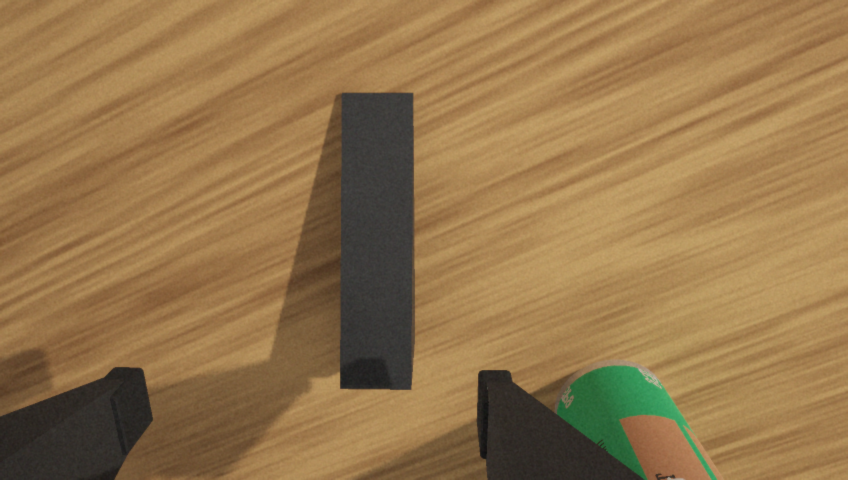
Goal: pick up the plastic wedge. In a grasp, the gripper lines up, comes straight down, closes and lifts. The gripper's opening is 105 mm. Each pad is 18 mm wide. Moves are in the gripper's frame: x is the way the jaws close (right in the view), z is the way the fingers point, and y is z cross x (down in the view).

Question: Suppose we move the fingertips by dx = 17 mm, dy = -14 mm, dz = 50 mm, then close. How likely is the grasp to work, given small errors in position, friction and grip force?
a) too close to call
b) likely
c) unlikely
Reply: a

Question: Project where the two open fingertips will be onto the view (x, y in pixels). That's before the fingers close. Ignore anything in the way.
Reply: [246, 290] and [513, 291]

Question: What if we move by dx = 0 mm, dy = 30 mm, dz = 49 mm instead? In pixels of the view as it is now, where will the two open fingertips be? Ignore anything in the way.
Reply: [216, 386] and [467, 388]
